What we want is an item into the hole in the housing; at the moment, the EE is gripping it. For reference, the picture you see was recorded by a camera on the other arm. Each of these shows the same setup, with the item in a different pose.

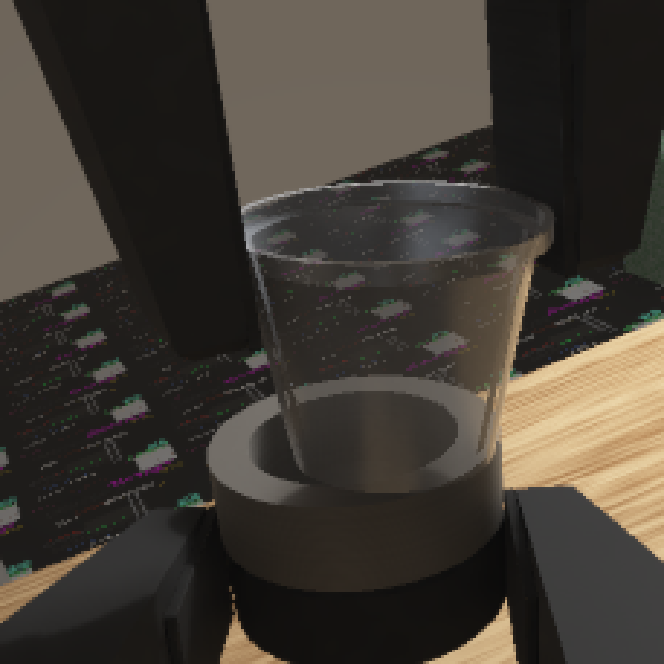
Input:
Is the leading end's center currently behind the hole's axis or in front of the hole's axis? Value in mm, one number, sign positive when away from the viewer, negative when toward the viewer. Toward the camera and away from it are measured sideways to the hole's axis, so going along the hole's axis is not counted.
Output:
-14
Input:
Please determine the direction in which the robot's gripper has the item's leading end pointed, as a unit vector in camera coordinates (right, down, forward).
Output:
[0.04, 0.86, 0.51]
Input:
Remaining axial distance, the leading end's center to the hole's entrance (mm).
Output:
4 mm

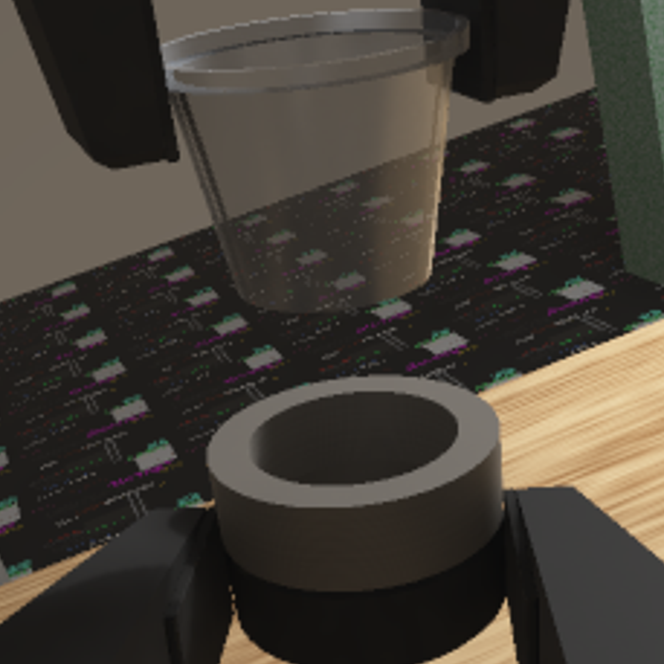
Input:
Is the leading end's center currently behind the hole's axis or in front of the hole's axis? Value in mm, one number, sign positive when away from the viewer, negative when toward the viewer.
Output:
0
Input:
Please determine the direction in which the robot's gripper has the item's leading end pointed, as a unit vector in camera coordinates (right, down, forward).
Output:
[0.09, 0.84, 0.54]
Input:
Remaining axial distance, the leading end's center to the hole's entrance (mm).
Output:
20 mm

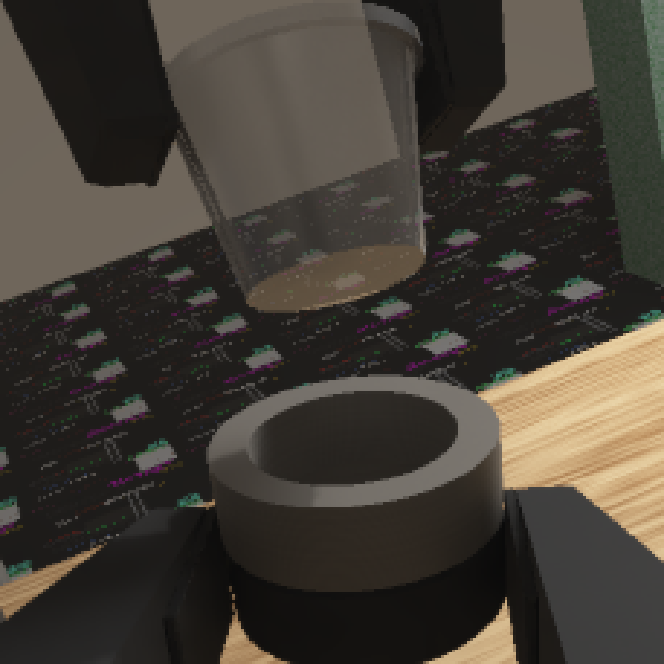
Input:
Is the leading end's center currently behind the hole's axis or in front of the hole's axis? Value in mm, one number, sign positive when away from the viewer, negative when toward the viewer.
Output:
7
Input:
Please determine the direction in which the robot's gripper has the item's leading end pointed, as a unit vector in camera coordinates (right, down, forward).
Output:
[0.24, 0.97, -0.02]
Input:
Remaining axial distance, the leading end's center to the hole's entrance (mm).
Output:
17 mm

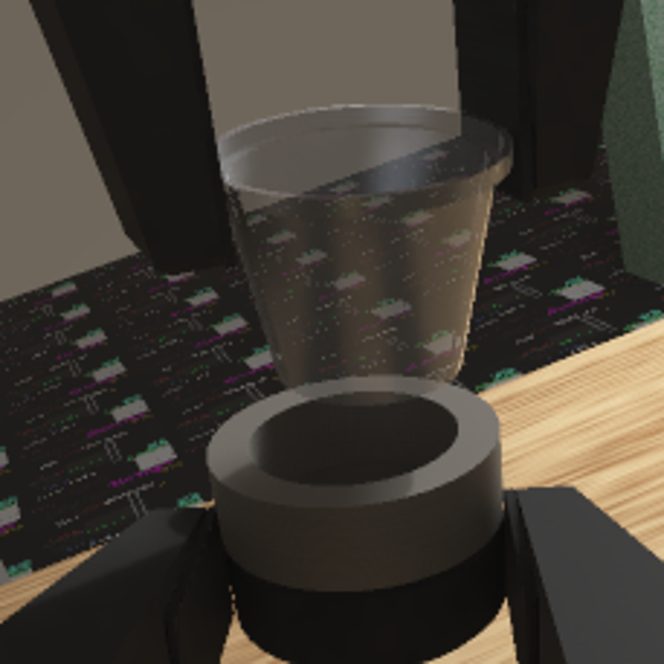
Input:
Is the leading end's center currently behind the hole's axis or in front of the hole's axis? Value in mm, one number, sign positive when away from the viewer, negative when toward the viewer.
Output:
1
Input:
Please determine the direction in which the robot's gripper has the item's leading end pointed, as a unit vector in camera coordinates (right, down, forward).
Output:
[0.05, 0.81, 0.59]
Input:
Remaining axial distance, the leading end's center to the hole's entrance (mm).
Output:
9 mm

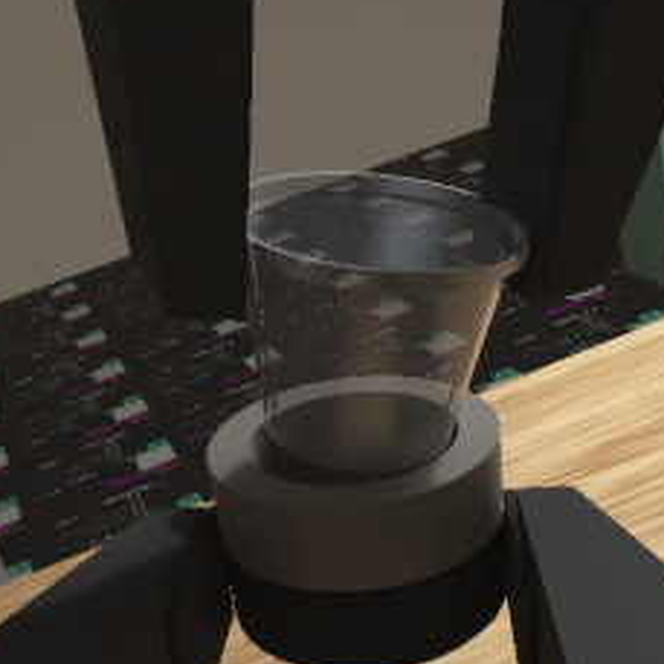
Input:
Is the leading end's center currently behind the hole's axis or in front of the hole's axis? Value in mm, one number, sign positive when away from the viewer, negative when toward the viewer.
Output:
-2
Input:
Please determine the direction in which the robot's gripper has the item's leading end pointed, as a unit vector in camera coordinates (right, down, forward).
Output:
[-0.09, 0.82, 0.56]
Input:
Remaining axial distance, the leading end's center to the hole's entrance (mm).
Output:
2 mm

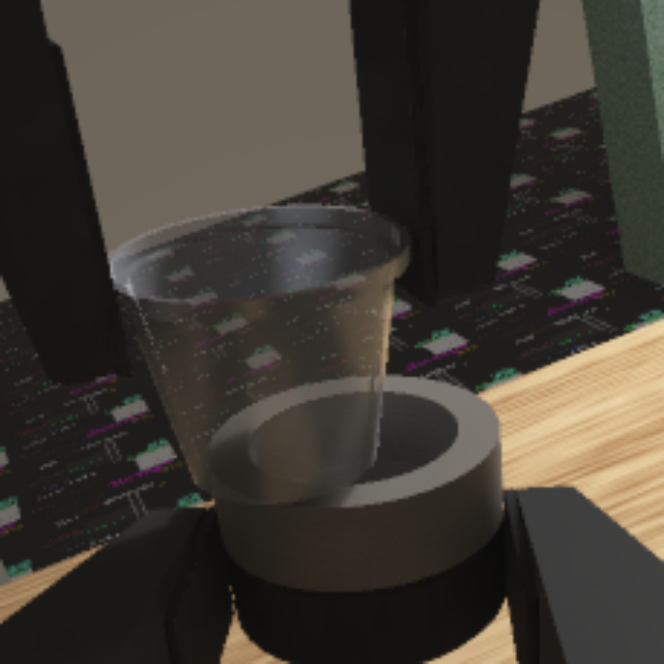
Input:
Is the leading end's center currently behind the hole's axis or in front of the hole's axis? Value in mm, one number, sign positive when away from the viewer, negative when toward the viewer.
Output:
-5
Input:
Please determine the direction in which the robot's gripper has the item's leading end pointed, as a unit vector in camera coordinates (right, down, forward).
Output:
[0.08, 0.84, 0.54]
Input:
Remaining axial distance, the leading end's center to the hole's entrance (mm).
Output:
0 mm

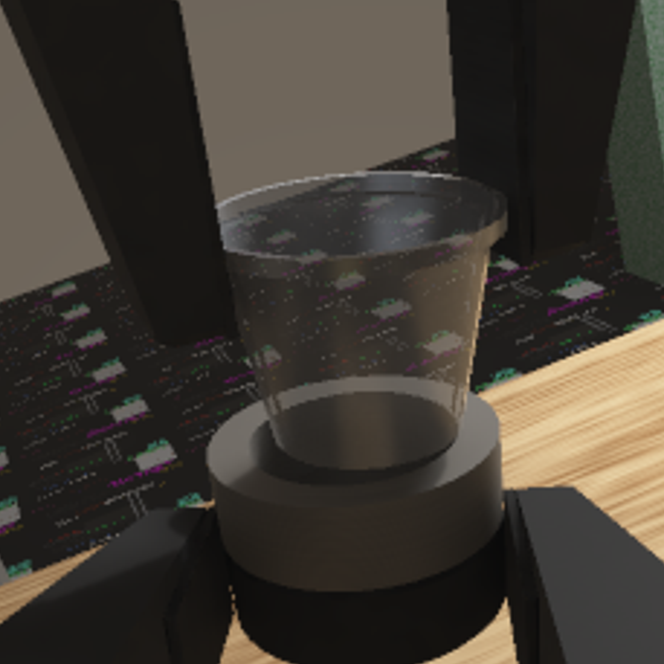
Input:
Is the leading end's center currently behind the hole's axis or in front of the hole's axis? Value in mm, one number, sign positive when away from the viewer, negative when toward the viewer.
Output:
-5
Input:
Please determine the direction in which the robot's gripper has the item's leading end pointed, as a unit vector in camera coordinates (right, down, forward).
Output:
[0.07, 0.84, 0.53]
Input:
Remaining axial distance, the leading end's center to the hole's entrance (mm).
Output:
3 mm

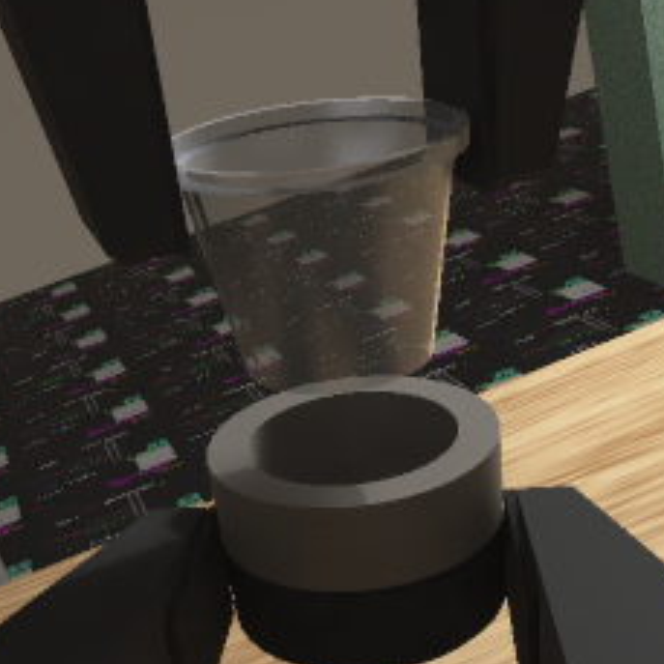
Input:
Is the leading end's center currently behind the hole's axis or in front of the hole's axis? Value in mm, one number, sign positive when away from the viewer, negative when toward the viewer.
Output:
0
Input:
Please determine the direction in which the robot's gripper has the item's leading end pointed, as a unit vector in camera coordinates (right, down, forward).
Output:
[0.10, 0.84, 0.54]
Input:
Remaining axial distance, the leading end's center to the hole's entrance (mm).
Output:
11 mm
